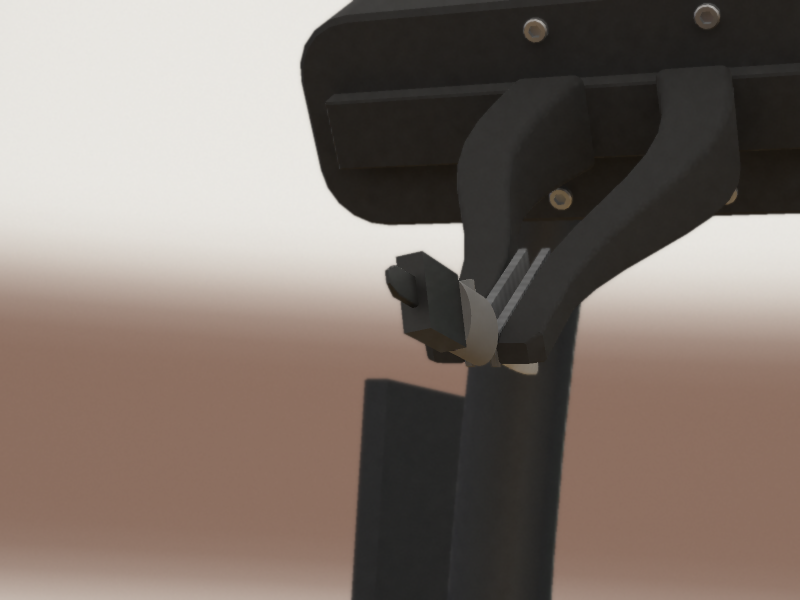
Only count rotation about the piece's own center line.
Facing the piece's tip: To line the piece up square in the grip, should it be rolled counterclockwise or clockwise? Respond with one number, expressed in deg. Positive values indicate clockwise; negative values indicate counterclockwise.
11
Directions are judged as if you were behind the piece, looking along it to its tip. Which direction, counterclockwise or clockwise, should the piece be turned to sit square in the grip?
counterclockwise
